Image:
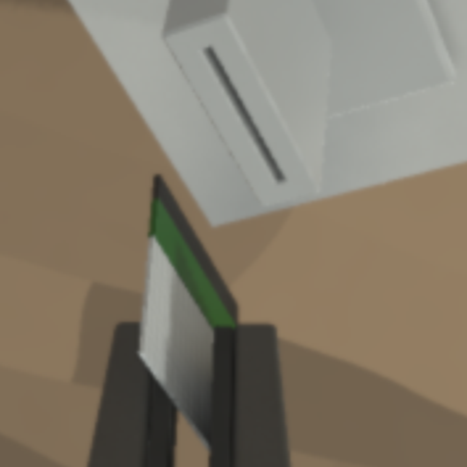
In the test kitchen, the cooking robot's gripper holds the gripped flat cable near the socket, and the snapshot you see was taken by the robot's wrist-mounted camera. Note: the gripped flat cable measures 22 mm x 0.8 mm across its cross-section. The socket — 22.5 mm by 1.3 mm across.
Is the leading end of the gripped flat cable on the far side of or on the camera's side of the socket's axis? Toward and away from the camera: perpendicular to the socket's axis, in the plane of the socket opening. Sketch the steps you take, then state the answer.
Leading end at (198, 243), socket at (244, 118)
Gap along the axis ≈ 20.2 mm
Pushed straight in, it lands at (216, 126)
Its miss has a component of 11.9 px away from the camera
Scale that way ≈ 6.17 px/mm
Offset = 11.9 / 6.17 = 1.9 mm
So: far side
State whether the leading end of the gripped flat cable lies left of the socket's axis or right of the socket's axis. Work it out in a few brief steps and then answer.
Leading end at (198, 243), socket at (244, 118)
Gap along the axis ≈ 20.2 mm
Pushed straight in, it lands at (216, 126)
Its miss has a component of 27.0 px left
Scale that way ≈ 8.07 px/mm
Offset = 27.0 / 8.07 = 3.3 mm
So: left
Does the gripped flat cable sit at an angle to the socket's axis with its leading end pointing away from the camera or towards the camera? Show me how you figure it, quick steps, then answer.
Leading end at (198, 243)
20 mm back along its center line: (191, 375)
If it were straight, that would be at (176, 381)
The difference has a component of 7.6 px towards the camera
At about 5.82 px/mm, that's 7.6 / 5.82 = 1.3 mm
Its rear end leans asin(1.3 / 20) = 4° that way, so its leading end points away from the camera
So: away
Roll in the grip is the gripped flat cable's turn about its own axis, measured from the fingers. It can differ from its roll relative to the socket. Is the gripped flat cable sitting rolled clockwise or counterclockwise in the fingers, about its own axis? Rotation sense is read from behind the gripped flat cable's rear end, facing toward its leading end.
counterclockwise
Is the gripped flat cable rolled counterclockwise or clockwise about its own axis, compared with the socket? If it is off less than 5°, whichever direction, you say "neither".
neither
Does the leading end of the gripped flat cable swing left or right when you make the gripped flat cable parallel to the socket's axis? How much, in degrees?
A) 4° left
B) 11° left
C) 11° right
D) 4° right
D
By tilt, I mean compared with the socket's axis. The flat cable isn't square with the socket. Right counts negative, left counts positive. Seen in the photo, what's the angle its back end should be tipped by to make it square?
4°
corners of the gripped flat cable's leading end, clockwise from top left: (154, 176), (160, 174), (237, 304), (231, 305)
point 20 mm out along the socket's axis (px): (229, 234)
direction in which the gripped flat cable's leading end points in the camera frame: [0.02, -0.74, 0.68]
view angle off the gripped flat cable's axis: 43°
